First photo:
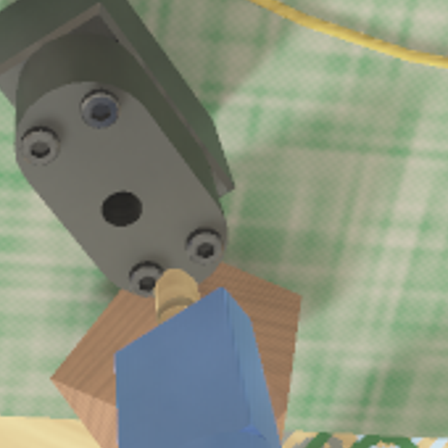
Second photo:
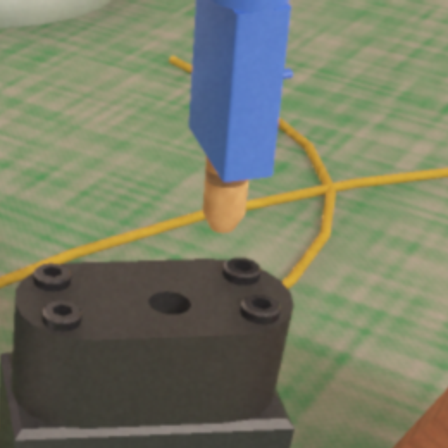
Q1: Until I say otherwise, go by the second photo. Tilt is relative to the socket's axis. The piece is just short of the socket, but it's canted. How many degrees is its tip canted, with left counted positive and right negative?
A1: -4.0°
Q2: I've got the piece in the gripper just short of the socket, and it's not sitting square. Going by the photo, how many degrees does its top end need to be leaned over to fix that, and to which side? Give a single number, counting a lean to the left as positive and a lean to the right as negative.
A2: -4.0°
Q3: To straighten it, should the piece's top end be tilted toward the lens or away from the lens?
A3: Away from the lens, 1.8 degrees.
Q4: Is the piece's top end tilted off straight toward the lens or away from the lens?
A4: Toward the lens, 1.8 degrees.
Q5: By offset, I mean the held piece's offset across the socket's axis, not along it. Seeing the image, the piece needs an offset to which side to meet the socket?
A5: The left
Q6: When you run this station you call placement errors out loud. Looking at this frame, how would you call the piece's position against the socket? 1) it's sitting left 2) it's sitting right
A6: 2
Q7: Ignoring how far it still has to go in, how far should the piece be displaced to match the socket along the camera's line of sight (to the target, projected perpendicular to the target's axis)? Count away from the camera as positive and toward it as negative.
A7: -5 mm
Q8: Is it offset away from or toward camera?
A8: Away
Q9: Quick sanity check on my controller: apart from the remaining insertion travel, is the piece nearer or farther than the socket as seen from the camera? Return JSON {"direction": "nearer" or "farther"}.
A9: {"direction": "farther"}
